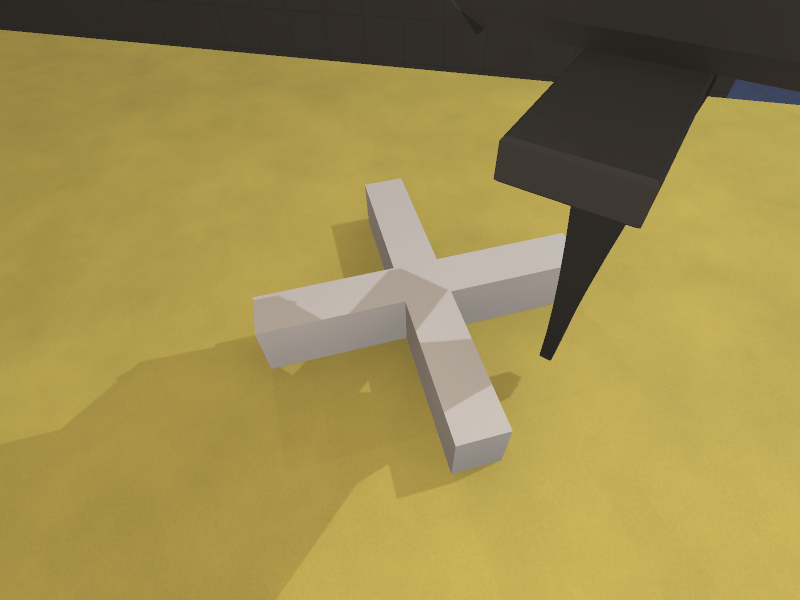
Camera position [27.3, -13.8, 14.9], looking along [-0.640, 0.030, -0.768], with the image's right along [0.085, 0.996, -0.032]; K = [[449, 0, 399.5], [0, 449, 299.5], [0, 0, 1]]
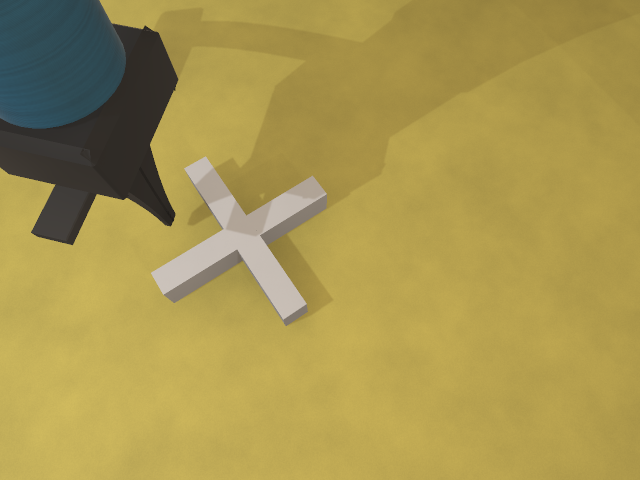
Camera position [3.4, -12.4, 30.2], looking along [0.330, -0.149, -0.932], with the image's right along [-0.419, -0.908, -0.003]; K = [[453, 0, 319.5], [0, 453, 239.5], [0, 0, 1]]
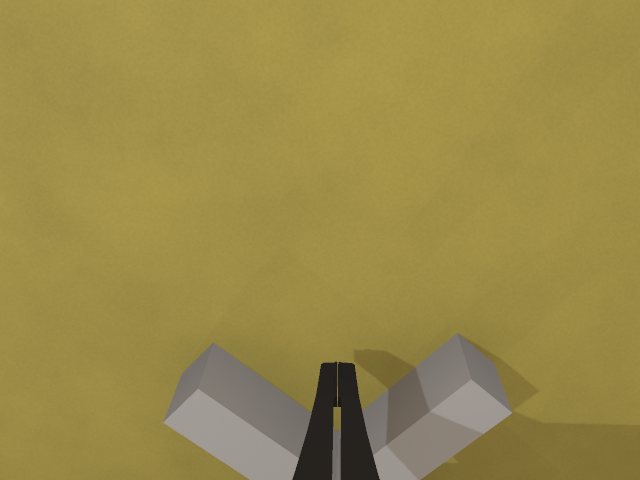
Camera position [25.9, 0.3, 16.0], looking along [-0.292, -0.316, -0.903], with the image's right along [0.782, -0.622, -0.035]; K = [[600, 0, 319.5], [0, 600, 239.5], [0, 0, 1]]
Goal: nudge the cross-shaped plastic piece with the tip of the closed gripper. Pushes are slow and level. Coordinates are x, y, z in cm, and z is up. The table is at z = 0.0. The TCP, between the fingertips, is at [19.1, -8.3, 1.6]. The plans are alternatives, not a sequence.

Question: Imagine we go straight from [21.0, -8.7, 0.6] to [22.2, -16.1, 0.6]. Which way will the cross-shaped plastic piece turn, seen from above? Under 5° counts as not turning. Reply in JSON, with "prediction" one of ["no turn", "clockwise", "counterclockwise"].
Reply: {"prediction": "clockwise"}

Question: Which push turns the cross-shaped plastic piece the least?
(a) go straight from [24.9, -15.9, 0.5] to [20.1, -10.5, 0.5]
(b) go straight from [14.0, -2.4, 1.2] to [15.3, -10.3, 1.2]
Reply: (b)

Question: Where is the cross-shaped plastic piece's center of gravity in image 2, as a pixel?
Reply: [244, 238]

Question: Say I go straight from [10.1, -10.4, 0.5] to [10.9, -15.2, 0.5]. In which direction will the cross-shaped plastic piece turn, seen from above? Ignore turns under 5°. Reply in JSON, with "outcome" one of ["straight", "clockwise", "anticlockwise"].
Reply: {"outcome": "anticlockwise"}

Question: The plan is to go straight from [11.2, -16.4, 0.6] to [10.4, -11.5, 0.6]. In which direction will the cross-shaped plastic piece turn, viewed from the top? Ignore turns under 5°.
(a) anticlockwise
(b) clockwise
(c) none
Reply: b

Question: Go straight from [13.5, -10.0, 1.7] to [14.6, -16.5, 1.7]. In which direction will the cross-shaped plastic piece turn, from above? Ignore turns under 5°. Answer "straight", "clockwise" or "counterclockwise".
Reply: counterclockwise
